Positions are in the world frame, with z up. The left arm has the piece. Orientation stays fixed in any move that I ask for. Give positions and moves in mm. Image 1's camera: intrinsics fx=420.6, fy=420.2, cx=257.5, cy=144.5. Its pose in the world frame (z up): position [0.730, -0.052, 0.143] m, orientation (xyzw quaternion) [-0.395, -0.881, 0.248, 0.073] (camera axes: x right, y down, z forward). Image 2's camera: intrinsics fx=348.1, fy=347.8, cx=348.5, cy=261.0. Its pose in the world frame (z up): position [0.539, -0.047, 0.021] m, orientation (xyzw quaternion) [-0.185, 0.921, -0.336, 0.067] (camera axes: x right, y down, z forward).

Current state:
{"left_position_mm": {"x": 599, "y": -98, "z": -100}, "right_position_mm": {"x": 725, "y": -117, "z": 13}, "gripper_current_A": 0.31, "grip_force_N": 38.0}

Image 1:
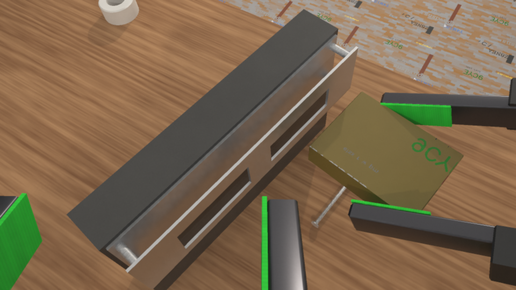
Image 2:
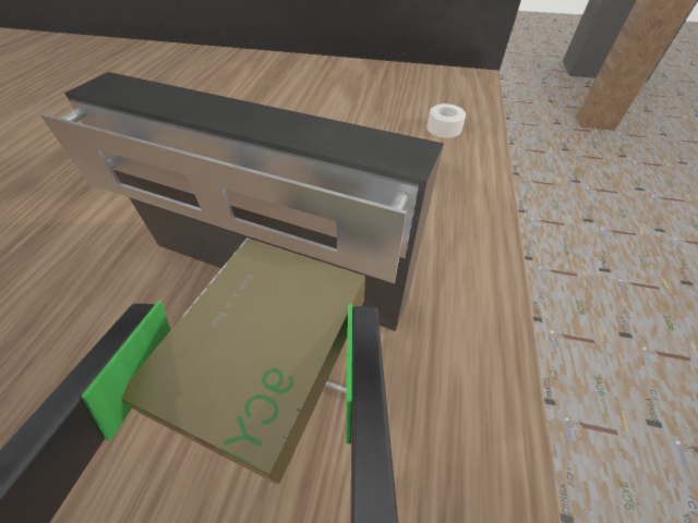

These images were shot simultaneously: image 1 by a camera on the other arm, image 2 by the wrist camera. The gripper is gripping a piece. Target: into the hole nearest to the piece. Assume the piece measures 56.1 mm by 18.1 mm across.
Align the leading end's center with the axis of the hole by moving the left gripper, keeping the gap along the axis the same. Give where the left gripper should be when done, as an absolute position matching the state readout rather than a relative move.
{"x": 619, "y": -98, "z": -90}
